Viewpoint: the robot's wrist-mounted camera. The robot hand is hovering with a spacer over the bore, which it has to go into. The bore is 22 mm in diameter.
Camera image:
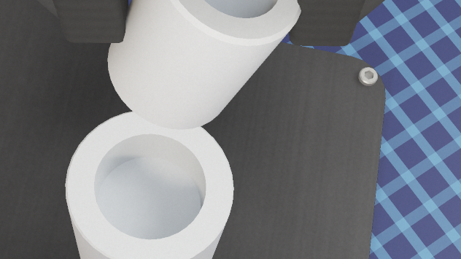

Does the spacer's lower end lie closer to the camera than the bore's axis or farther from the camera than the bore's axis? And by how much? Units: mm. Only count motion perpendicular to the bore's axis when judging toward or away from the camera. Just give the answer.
Farther, 2 mm
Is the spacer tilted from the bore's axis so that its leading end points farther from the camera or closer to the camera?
Closer
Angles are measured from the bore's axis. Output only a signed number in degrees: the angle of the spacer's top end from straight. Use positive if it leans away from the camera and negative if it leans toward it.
3
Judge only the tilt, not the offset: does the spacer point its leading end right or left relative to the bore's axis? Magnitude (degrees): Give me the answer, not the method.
Left, 15°
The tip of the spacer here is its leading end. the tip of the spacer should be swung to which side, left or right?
right
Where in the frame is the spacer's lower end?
(171, 70)
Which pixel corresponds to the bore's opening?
(150, 185)
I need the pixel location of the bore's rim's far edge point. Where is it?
(155, 134)
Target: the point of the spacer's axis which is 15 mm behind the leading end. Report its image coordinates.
(207, 14)
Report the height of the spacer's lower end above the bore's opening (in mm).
44 mm
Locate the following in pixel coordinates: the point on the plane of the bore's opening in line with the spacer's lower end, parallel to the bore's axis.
(160, 175)
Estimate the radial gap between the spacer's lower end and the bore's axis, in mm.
3 mm
